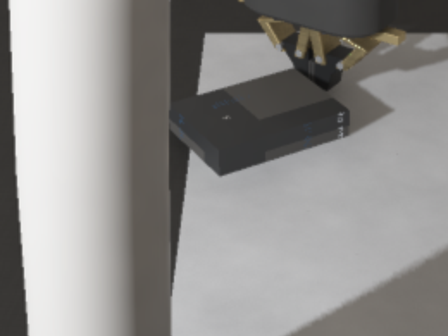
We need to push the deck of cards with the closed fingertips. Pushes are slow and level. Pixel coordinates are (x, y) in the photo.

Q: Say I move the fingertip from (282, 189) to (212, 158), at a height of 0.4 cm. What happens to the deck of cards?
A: It slides, and turns clockwise by about 30° (seen from above).
